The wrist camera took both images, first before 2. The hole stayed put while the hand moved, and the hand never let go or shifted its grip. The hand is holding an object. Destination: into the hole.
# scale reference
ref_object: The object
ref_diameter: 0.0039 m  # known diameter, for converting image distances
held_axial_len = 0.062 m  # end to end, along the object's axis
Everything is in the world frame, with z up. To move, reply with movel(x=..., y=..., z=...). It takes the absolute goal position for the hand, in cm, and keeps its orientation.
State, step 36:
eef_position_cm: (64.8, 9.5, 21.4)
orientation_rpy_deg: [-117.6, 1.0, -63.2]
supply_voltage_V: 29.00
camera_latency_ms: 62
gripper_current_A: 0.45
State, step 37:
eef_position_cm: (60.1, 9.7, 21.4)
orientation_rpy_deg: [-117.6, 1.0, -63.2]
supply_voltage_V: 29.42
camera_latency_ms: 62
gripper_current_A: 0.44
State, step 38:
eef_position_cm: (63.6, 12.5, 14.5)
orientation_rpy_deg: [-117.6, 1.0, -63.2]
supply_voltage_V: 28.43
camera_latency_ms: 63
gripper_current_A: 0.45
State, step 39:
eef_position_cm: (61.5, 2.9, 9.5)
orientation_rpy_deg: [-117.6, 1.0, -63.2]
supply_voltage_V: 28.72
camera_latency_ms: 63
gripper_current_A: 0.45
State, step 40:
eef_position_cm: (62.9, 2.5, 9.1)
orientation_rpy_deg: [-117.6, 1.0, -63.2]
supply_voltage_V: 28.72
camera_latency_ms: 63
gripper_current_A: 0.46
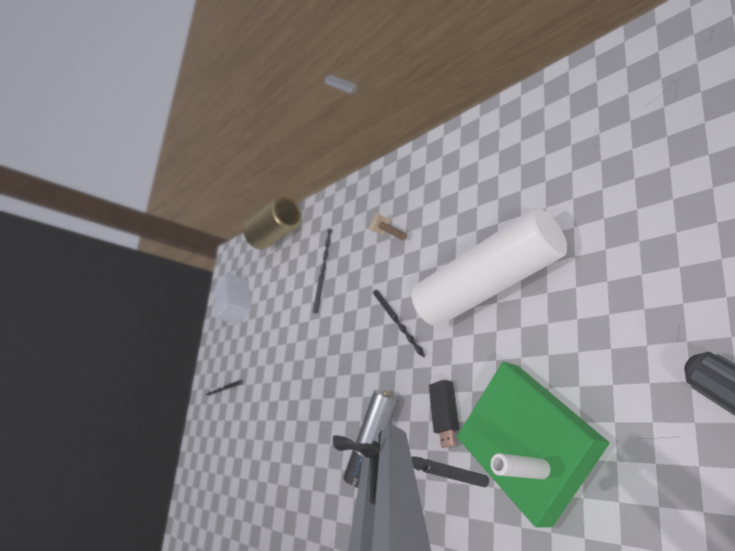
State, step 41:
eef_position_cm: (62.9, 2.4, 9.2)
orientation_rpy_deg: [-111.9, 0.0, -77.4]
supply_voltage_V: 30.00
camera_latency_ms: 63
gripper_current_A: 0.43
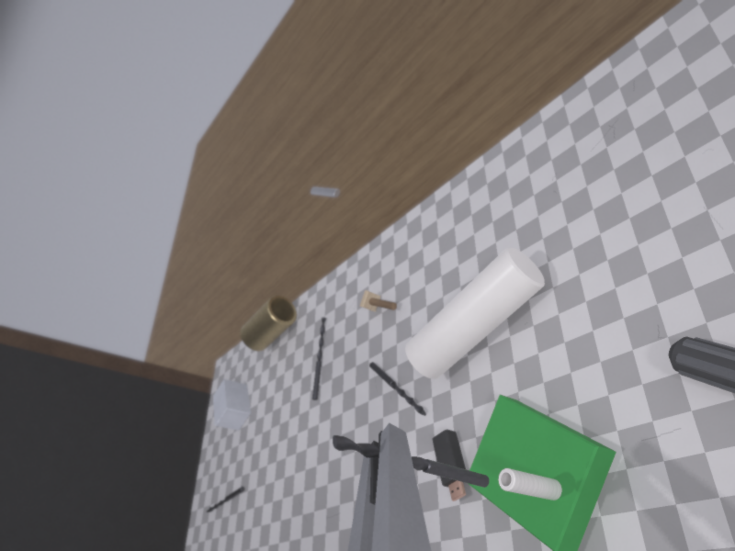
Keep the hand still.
movel(x=62.9, y=2.4, z=9.2)

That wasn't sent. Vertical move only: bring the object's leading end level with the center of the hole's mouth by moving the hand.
movel(x=62.9, y=2.4, z=7.9)

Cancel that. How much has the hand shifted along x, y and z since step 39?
(1.4, -0.5, -0.3)
